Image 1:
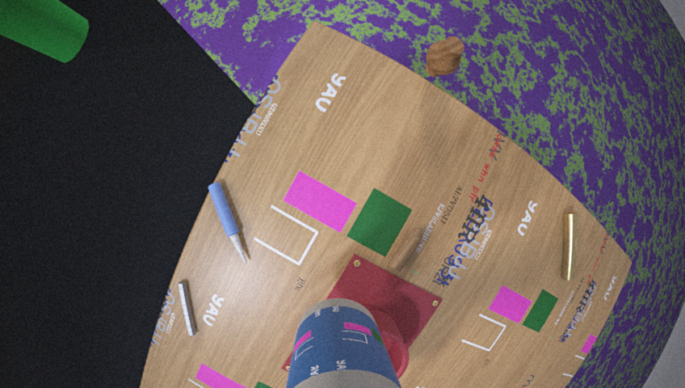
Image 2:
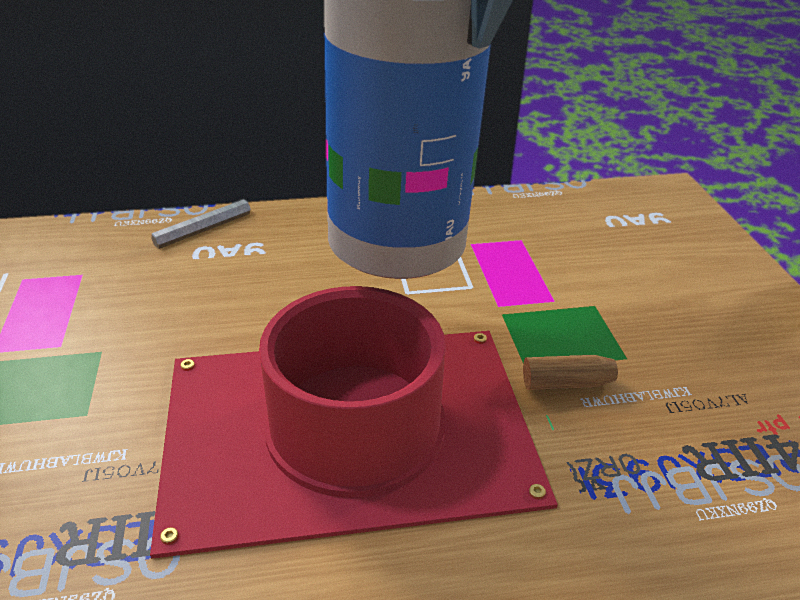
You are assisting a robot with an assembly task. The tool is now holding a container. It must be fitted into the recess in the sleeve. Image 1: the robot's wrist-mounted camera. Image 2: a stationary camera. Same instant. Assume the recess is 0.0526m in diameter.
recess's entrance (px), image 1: [368, 364]
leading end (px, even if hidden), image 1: [337, 332]
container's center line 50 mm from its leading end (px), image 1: [341, 379]
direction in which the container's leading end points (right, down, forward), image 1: [-0.05, 0.00, 1.00]
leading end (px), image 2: [396, 241]
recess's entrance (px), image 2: [352, 340]
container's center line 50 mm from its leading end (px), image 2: [403, 113]
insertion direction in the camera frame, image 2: [-0.02, 0.79, 0.61]
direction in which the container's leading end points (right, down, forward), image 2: [-0.05, 0.79, 0.61]
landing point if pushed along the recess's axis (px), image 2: [396, 269]
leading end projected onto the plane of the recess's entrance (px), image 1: [336, 323]

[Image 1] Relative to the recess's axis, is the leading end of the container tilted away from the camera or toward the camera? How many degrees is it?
away, 1°

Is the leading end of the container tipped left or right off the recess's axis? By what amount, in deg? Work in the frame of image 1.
left, 1°

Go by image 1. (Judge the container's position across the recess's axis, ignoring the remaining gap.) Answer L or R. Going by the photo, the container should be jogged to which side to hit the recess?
R

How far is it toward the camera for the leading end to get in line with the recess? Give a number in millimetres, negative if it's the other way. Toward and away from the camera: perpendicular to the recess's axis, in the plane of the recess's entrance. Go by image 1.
-39.8
